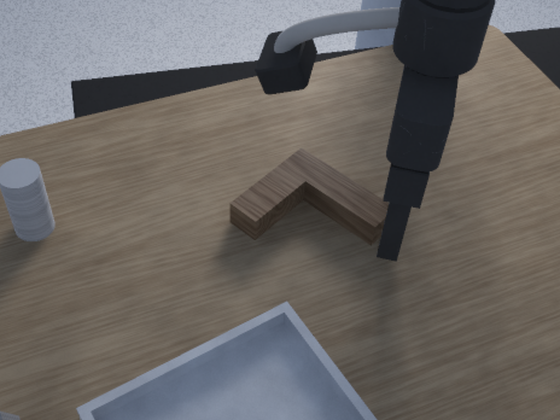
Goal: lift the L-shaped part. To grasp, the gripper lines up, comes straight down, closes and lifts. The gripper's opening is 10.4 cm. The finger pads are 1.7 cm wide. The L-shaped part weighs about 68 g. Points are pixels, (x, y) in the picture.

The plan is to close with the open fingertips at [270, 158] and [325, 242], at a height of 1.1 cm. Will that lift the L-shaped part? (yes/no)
yes
